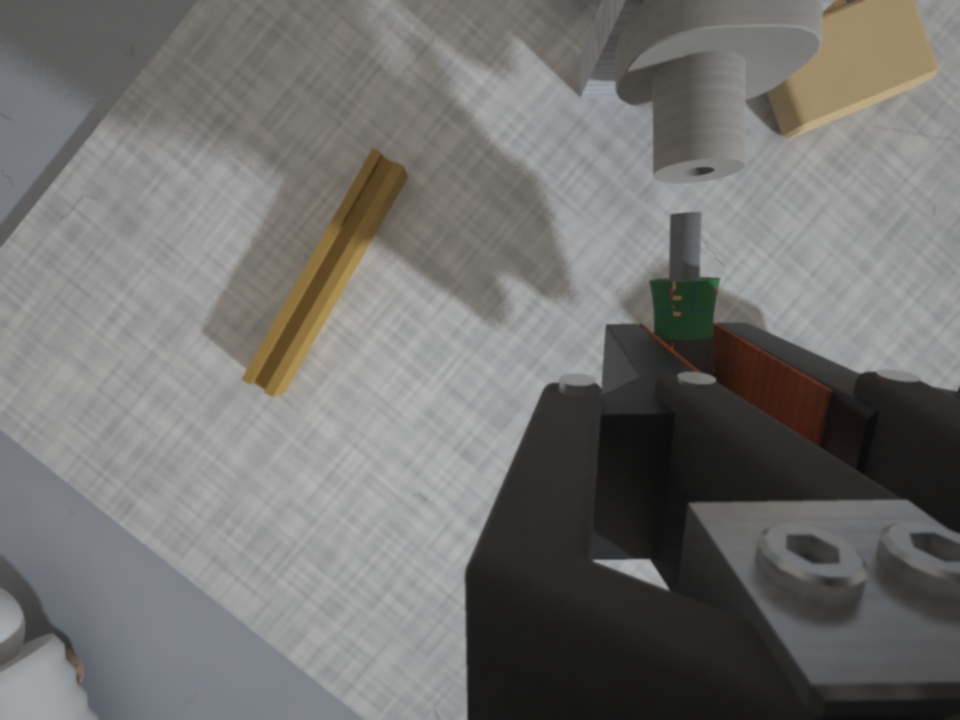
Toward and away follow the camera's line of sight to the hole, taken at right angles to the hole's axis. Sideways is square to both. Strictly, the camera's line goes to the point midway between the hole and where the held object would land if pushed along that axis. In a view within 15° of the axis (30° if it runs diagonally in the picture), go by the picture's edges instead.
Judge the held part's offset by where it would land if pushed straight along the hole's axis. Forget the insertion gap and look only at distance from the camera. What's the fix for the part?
Move it away from the camera.
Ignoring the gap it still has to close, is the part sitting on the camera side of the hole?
Yes
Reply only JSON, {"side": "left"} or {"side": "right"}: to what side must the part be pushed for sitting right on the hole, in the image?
{"side": "right"}
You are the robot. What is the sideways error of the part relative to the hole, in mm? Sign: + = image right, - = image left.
-2.0 mm
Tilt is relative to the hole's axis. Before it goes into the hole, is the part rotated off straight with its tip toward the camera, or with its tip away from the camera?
It's rotated with its tip toward the camera.
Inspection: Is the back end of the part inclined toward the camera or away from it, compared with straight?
The back end is inclined 9° away from the camera.
